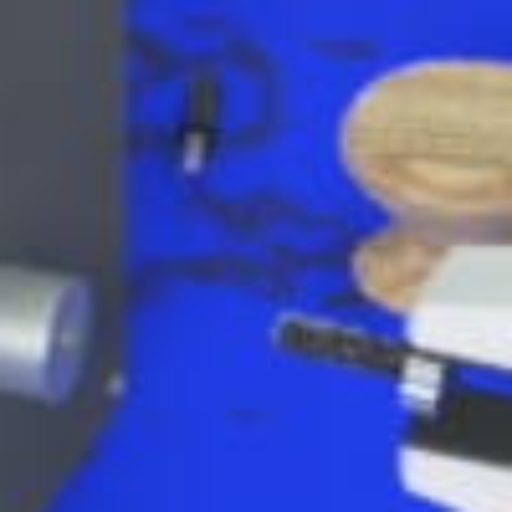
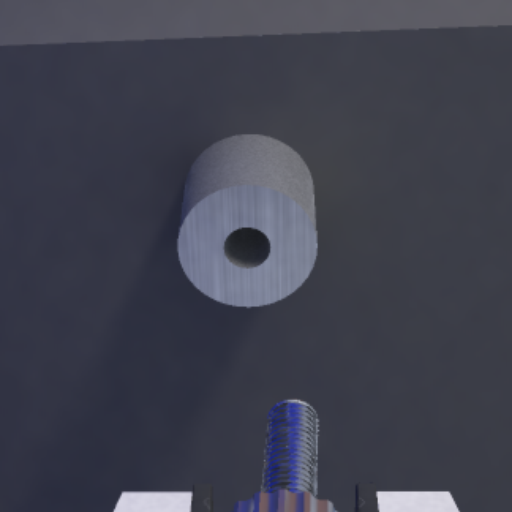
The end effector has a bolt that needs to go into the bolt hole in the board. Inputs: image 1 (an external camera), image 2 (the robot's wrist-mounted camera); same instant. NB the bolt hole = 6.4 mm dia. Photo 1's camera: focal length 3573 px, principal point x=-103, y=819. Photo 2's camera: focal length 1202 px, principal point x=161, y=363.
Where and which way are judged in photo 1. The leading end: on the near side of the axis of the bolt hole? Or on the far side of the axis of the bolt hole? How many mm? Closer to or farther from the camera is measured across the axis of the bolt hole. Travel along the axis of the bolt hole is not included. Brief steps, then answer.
Photo 1: leading end at x=279, y=330, bolt hole at x=67, y=340
Photo 2: leading end at x=292, y=418, bolt hole at x=247, y=248
Let g be the gap along the axis, d the offset away from photo 1's camera, and s the offset downward in photo 1
s ≈ -7.5 mm
In photo 1 it looks 30.5 mm out along the axis: 0.95 g + 0.32 d = 30.5
In photo 2 it looks 19.6 mm out along the axis: 0.49 g + 0.75 d - 0.44 s = 19.6
Solving: g = 31.8 mm, d = 1.0 mm
=> 1.0 mm to the far side

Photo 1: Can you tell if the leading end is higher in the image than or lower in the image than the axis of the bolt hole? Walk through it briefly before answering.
Leading end at x=279, y=330, bolt hole at x=67, y=340
Gap along the axis ≈ 31.9 mm
Pushed straight in, it lands at x=79, y=291
Its miss has a component of 49.7 px toward the top of the picture
Scale that way ≈ 6.67 px/mm
Offset = 49.7 / 6.67 = 7.5 mm
=> higher

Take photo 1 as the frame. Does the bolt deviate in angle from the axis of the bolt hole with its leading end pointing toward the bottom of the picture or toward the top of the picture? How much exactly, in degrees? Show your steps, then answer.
Leading end at x=279, y=330
20 mm back along its center line: x=407, y=362
If it were straight, that would be at x=408, y=355
The difference has a component of 7.3 px toward the bottom of the picture
At about 6.89 px/mm, that's 7.3 / 6.89 = 1.1 mm
Its back end leans asin(1.1 / 20) = 3° that way, so its leading end points toward the top of the picture
=> 3° up
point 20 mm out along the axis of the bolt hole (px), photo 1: x=191, y=364
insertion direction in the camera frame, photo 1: [-0.92, -0.23, 0.33]
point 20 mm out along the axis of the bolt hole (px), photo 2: x=244, y=328
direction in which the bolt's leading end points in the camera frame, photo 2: [0.12, -0.55, 0.83]
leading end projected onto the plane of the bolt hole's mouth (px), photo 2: x=289, y=278
